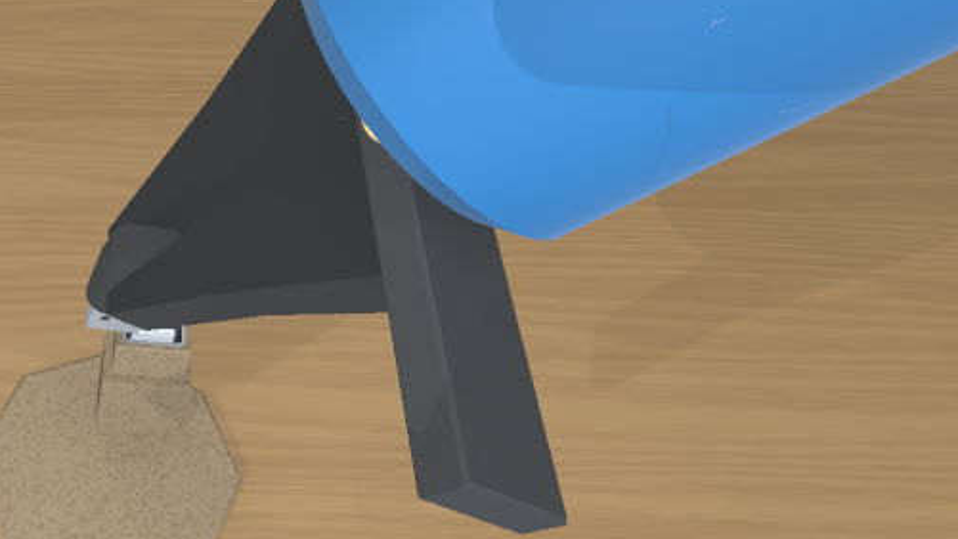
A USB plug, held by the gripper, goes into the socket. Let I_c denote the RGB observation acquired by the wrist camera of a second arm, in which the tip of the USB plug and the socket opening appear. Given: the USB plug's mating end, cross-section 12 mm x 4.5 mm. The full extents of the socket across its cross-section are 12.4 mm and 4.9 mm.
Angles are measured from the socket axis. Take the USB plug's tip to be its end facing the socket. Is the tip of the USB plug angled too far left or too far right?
Too far left
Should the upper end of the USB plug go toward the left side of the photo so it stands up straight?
Yes
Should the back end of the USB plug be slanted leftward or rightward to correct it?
It should be slanted leftward.
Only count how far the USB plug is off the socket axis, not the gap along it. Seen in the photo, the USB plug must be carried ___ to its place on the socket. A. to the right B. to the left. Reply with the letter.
A
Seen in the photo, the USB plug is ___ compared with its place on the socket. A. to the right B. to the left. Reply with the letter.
B
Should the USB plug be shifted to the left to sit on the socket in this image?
No
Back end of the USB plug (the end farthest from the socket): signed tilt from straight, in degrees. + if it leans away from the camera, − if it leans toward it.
-2°
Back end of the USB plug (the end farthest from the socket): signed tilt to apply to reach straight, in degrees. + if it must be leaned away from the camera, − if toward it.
2°
